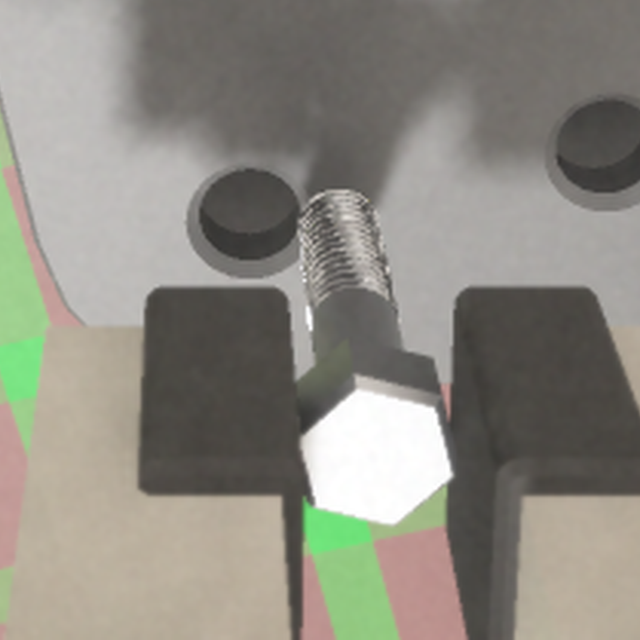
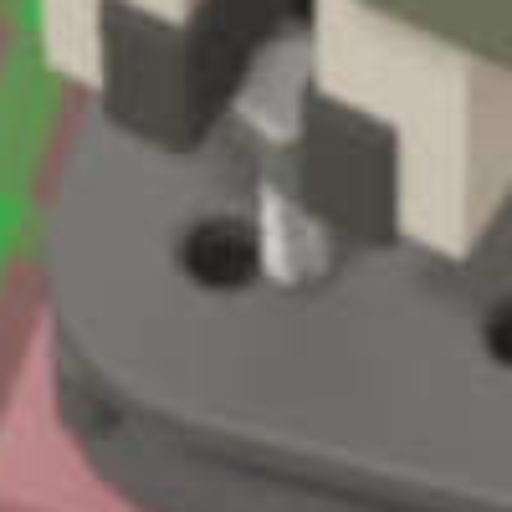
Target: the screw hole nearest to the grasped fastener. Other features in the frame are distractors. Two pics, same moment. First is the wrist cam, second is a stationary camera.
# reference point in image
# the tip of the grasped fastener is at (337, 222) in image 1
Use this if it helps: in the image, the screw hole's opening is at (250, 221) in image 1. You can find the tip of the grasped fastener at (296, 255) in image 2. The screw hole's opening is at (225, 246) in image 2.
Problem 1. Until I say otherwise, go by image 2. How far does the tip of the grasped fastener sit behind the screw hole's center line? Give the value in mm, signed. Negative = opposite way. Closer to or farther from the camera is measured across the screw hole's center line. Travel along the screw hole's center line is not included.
-1.9

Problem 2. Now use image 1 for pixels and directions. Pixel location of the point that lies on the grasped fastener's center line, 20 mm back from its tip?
(370, 427)

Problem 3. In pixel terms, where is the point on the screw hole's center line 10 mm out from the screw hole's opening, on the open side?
(255, 312)

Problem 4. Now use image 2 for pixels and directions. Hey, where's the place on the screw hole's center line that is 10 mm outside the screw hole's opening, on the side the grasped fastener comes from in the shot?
(223, 171)

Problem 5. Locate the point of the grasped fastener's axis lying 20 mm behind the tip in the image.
(295, 103)

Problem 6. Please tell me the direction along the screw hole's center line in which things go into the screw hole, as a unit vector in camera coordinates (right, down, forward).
[0.01, 0.54, 0.84]

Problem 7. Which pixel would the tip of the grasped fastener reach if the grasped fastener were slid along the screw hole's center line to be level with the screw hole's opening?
(296, 267)

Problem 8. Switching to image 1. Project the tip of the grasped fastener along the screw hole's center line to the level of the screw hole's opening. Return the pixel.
(335, 208)
